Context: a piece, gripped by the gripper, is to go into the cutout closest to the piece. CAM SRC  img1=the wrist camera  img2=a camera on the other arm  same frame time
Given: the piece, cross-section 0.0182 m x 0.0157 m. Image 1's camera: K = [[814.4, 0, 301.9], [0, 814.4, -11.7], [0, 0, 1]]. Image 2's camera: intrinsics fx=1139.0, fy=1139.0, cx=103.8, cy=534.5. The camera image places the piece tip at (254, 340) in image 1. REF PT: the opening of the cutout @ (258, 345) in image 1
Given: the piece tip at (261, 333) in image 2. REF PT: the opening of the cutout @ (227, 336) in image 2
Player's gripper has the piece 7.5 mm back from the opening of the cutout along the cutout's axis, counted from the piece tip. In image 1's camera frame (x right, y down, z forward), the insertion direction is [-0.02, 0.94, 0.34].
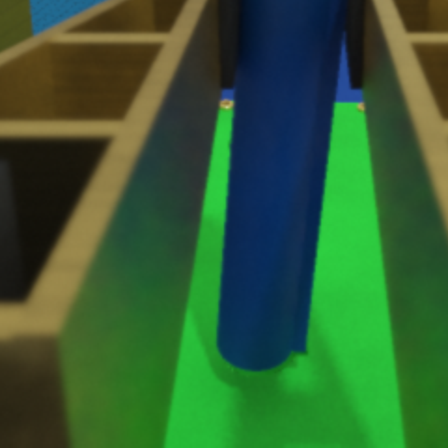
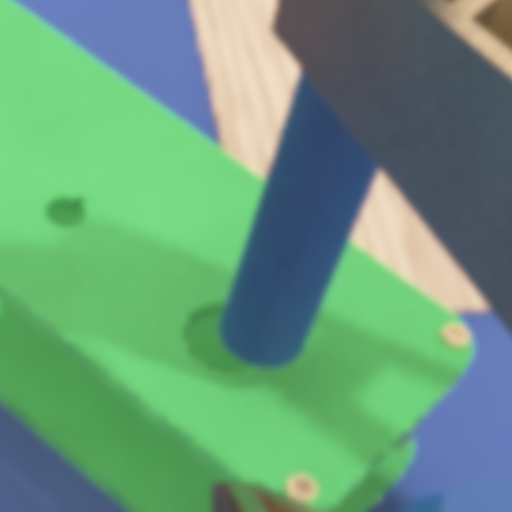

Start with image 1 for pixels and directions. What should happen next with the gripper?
Swing the piece's back end 4 degrees left, pivoting on its lower end. Move the piece 1 mm right and 7 mm to the far side. Then slide it straight in.
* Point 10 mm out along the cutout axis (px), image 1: (258, 307)
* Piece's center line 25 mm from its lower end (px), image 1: (264, 238)
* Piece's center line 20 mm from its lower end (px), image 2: (292, 252)
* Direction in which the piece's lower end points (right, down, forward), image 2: [-0.13, 0.50, 0.85]
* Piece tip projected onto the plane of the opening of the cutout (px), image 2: (253, 358)
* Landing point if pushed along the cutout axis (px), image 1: (254, 369)

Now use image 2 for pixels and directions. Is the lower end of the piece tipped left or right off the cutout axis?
Left

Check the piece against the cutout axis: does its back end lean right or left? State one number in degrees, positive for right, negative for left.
2

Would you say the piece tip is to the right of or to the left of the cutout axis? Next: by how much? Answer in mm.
6 mm right

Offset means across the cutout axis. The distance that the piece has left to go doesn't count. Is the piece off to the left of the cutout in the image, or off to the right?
It's off to the right.
